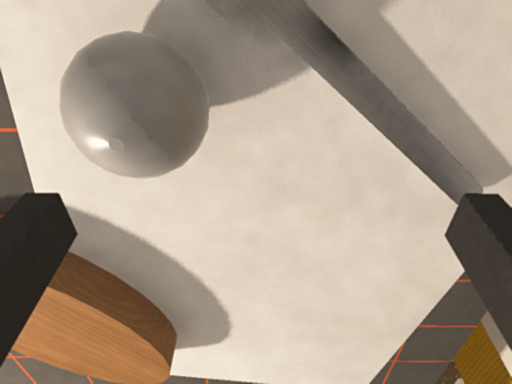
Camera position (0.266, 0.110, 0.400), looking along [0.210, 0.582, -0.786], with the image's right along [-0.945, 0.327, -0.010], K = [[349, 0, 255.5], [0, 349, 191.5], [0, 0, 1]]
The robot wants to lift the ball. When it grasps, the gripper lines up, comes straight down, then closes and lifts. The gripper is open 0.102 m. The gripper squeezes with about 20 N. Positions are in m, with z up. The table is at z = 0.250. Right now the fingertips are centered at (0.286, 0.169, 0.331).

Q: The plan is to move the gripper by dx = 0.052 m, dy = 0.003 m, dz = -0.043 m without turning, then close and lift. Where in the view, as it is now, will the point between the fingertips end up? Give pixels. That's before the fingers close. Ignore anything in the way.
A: (140, 179)

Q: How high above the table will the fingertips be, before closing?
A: 0.038 m

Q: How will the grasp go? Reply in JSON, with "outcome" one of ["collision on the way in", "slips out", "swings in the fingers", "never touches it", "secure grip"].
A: {"outcome": "slips out"}
